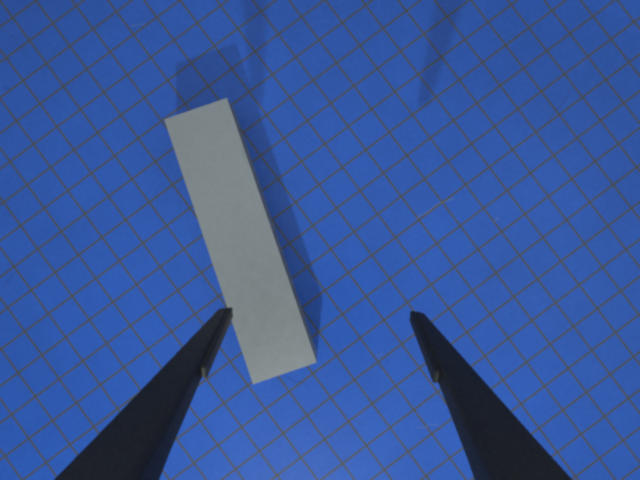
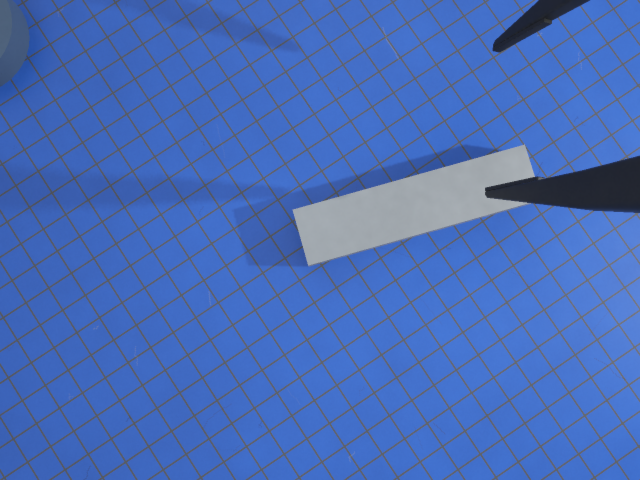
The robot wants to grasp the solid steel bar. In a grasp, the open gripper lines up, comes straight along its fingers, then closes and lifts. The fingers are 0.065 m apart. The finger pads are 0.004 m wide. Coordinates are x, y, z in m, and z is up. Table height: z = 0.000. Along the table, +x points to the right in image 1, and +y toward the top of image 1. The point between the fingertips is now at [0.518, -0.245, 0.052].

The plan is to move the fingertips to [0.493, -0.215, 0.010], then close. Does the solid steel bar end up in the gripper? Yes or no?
Yes
